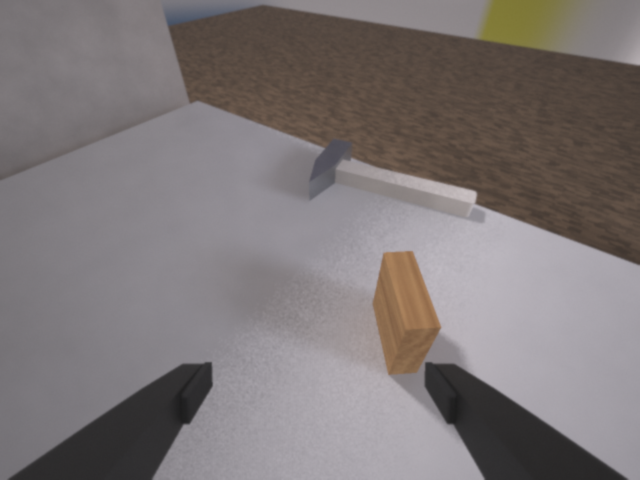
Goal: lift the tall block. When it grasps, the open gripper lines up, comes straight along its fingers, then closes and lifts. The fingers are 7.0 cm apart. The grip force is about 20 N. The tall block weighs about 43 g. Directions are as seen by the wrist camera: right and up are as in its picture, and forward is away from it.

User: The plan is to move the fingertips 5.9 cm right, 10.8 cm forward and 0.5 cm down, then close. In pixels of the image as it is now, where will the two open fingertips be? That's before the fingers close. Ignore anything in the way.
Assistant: [354, 313] and [458, 313]

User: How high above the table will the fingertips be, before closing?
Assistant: 3.3 cm

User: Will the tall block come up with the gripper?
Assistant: Yes

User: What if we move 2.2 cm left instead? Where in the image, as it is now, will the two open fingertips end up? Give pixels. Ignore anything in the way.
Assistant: [146, 373] and [358, 373]

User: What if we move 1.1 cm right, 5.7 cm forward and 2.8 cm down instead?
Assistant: [272, 381] and [410, 381]
